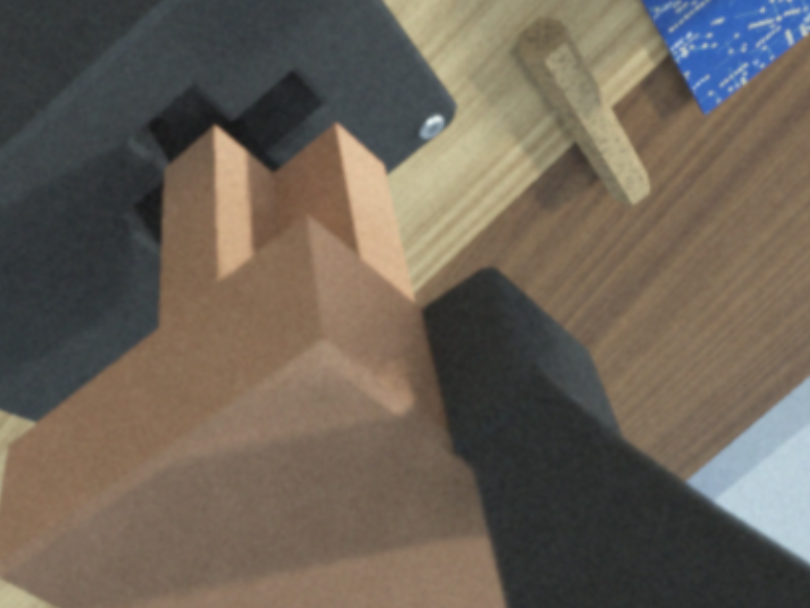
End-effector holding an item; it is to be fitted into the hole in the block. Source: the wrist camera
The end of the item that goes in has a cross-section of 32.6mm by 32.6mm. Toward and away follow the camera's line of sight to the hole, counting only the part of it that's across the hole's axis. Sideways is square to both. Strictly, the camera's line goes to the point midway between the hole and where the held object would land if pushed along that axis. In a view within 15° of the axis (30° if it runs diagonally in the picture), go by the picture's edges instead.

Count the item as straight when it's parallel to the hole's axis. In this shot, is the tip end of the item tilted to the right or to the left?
It's tilted to the right.
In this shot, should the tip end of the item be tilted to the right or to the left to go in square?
It should be tilted to the left.
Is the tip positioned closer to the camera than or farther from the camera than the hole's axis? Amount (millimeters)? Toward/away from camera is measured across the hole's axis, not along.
closer, 0.9 mm
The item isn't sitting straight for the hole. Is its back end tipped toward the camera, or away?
Toward
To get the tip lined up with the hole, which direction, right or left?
left
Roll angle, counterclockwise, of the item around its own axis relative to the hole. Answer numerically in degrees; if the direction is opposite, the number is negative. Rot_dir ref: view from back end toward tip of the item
9
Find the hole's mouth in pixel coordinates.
[223, 165]
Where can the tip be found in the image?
[271, 214]
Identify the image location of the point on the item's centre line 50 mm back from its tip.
[296, 495]
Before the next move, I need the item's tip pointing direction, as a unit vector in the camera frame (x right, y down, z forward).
[0.02, -0.67, 0.74]
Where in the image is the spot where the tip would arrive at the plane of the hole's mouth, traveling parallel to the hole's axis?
[232, 154]
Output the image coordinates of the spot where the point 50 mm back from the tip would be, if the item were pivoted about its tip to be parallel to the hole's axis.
[466, 508]
